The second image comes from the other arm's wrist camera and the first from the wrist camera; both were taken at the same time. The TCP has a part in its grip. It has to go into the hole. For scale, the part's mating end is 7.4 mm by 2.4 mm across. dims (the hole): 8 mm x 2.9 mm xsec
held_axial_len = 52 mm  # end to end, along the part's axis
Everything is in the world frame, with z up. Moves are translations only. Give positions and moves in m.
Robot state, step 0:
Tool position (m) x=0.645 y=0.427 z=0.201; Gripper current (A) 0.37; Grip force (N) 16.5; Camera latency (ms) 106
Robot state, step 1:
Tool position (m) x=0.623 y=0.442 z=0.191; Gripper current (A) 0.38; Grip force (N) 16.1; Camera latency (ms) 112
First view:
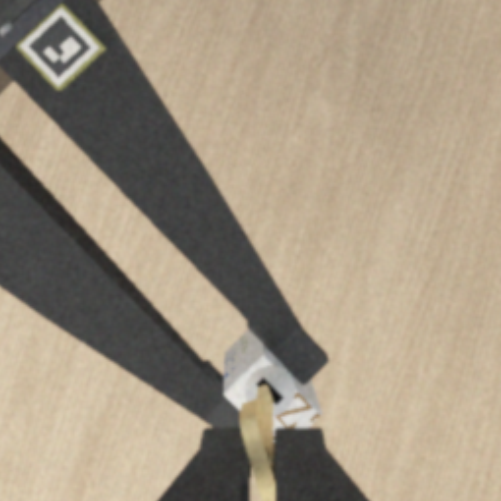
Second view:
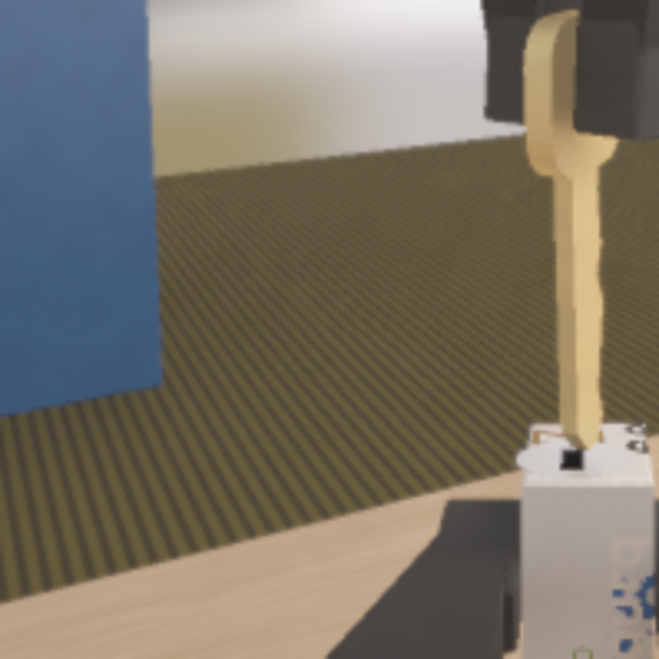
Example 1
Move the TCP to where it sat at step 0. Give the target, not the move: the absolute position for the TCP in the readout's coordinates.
x=0.645 y=0.427 z=0.201
